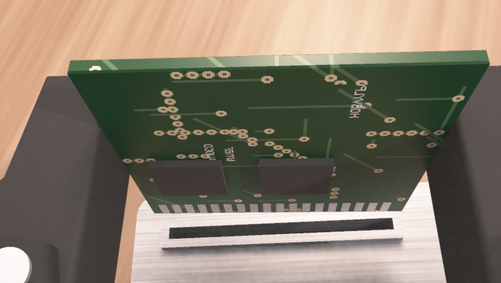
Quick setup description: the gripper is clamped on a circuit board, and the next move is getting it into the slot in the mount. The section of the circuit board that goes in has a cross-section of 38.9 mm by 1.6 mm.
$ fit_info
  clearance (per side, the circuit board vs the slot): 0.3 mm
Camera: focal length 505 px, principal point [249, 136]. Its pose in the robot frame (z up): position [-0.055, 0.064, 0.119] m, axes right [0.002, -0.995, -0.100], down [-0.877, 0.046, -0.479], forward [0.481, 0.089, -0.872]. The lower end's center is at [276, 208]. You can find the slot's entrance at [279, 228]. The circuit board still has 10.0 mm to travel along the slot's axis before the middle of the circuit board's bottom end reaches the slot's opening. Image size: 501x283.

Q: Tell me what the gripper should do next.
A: Tilt the circuit board's top 3° left, pivoting on its lower end. Then guide it straight in.
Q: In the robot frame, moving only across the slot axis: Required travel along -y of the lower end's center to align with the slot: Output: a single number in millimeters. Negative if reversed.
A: -0.1
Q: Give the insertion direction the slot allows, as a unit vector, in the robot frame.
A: [0.00, 0.00, -1.00]
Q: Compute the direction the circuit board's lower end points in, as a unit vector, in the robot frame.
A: [0.00, 0.05, -1.00]
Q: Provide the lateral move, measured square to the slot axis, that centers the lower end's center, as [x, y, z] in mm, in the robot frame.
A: [0.0, 0.1, 0.0]
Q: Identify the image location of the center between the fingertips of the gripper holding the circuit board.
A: [274, 101]
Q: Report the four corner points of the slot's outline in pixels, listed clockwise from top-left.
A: [169, 227], [392, 217], [394, 229], [168, 239]
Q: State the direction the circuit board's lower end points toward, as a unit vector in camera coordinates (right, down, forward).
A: [0.05, 0.48, 0.87]
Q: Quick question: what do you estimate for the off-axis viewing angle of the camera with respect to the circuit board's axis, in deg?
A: 21
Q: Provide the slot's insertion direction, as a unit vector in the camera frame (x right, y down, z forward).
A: [0.10, 0.48, 0.87]
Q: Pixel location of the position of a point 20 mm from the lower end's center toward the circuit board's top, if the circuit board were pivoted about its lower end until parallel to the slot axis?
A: [267, 150]
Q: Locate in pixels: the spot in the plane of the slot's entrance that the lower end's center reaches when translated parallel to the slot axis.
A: [279, 228]
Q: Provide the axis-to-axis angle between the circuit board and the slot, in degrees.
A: 3
